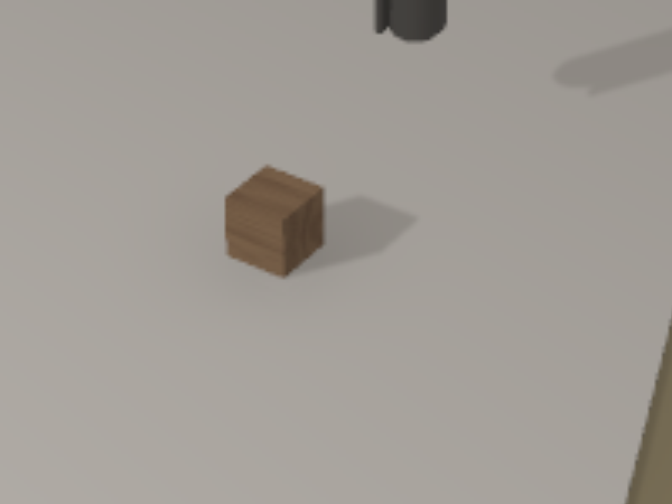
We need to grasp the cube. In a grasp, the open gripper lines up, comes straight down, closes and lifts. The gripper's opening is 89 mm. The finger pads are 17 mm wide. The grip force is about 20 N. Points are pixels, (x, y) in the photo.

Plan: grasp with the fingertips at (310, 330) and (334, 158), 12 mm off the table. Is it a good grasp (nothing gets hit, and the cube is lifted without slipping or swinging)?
No
